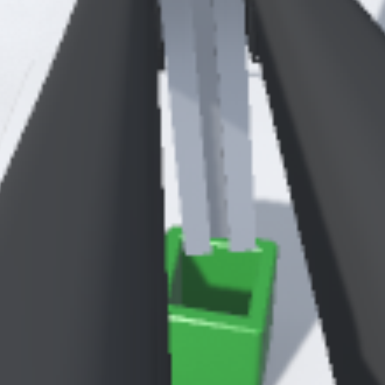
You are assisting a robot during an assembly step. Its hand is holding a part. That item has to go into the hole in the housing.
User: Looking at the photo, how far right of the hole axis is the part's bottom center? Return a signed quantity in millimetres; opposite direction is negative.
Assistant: 0
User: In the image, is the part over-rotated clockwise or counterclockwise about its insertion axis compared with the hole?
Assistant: counterclockwise
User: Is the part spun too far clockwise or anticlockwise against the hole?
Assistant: anticlockwise
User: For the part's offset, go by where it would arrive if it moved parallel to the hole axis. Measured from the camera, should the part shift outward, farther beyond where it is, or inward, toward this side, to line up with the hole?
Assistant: Inward
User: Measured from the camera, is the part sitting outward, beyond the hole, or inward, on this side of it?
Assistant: Outward
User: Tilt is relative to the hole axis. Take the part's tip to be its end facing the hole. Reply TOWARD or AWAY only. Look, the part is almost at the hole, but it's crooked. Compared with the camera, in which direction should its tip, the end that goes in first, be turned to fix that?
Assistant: AWAY
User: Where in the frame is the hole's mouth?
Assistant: [214, 275]
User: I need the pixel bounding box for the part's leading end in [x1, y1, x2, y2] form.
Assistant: [181, 197, 256, 256]
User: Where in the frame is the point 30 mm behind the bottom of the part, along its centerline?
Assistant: [206, 67]
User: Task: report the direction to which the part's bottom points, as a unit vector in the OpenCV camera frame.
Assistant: [0.08, 0.79, 0.61]
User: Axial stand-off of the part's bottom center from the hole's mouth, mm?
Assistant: 9 mm
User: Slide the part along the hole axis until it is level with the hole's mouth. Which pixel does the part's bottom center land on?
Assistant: [217, 266]
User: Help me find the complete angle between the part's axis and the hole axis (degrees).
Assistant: 5 degrees
